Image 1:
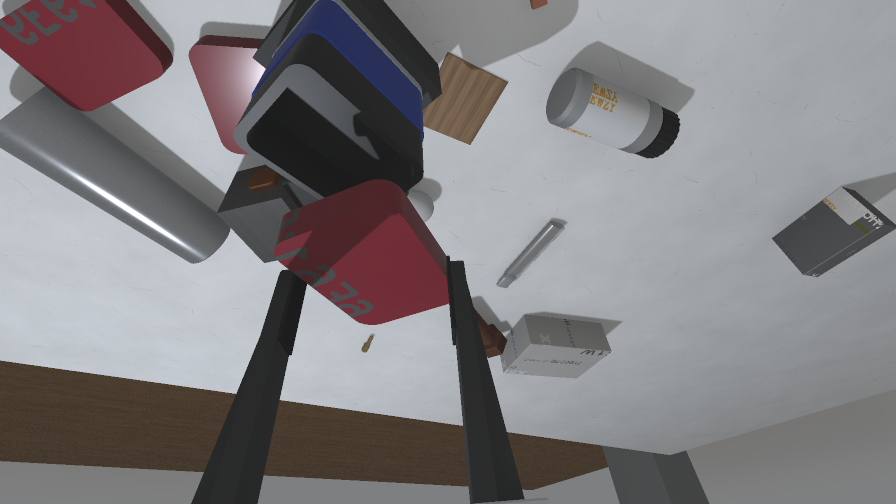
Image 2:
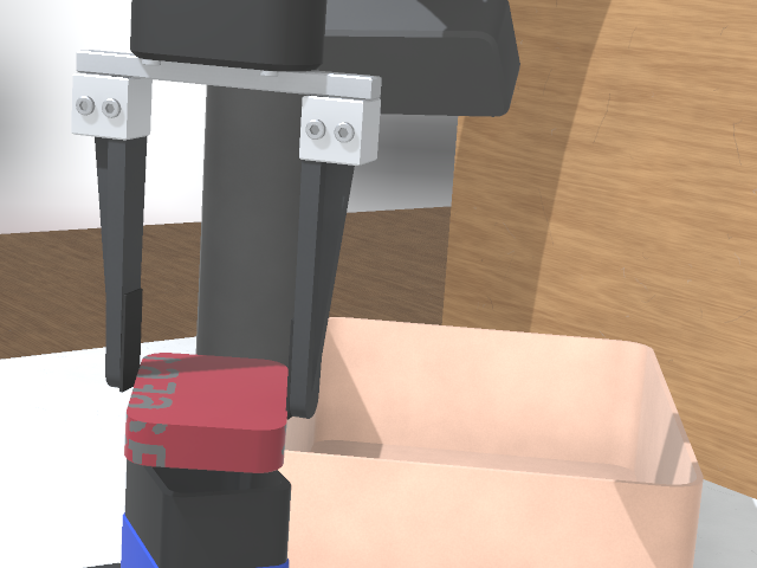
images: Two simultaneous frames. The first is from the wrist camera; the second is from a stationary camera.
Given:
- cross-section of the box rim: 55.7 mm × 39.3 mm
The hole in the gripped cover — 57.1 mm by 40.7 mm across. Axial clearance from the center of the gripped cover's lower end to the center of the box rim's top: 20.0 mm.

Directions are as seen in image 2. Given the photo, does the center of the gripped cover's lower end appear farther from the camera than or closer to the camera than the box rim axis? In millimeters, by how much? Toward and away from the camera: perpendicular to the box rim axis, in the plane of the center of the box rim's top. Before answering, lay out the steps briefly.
Image 2: leading end at [208, 429], box rim at [206, 463]
Image 1: leading end at [376, 249], box rim at [334, 157]
Let g be the gap along the axis, d the offset away from image 2's camera, and s the offset to the right in image 2
s ≈ 0.0 mm
In image 2 it looks 9.5 mm out along the axis: 0.95 g + 0.32 d = 9.5
In image 1 it looks 28.3 mm out along the axis: 0.59 g - 0.57 d - 0.58 s = 28.3
Solving: g = 19.8 mm, d = -29.1 mm
=> 29.1 mm closer
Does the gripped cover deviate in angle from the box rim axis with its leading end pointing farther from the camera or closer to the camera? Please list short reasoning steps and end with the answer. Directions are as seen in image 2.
Leading end at [208, 429]
10 mm back along its center line: [210, 397]
If it were straight, that would be at [210, 396]
The difference has a component of 0.6 px closer to the camera
At about 0.99 px/mm, that's 0.6 / 0.99 = 0.6 mm
Its rear end leans asin(0.6 / 10) = 3° that way, so its leading end points farther from the camera
=> farther
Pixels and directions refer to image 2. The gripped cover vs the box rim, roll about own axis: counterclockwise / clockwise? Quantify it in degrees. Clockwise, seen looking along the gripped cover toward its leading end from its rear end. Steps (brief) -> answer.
Across its leading end, its midline runs from [132, 424] to [284, 434]
Matched to the box rim, that would run from [133, 434] to [280, 426]
So it's rolled about 19° clockwise
=> 19 deg clockwise
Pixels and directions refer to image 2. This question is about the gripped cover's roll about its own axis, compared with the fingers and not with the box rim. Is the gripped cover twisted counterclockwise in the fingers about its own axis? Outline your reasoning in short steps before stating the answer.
Across its leading end, its midline runs from [132, 424] to [284, 434]
Square in the fingers, that would run from [140, 415] to [278, 444]
So it's rolled about 21° counterclockwise
=> yes
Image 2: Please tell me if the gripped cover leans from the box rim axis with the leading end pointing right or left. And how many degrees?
1 deg left
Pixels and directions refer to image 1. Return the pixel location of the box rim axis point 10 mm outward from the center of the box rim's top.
[330, 175]
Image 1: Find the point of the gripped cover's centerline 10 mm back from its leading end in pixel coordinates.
[375, 272]
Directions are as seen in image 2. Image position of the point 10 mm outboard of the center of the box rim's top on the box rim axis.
[208, 432]
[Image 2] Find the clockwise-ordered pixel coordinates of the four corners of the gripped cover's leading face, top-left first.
[142, 389], [284, 399], [283, 475], [120, 465]
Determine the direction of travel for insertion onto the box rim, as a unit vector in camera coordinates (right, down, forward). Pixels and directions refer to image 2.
[-0.07, 0.98, 0.21]
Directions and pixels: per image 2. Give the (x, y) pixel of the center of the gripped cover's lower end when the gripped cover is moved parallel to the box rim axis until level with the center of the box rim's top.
[205, 496]
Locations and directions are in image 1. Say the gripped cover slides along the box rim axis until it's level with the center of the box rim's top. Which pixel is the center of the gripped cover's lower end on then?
[378, 212]
